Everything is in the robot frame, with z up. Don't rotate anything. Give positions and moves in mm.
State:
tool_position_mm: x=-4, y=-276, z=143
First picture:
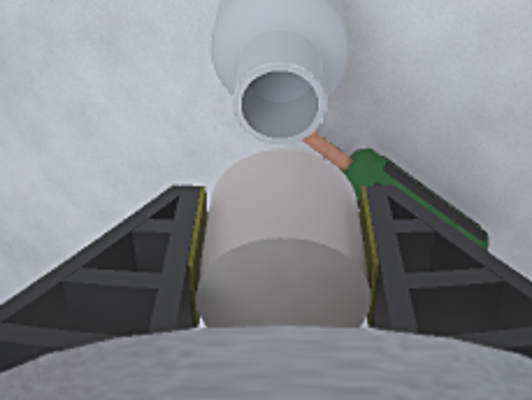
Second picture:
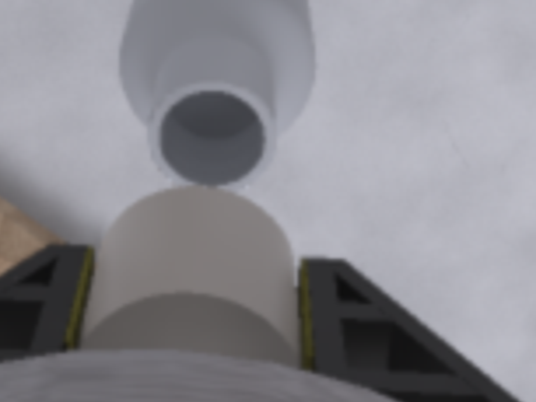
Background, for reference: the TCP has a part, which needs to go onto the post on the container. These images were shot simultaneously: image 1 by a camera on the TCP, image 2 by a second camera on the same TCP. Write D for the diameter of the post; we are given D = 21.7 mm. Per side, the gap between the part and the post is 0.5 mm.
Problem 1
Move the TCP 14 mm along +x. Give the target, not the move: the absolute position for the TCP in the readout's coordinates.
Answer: x=10, y=-276, z=143
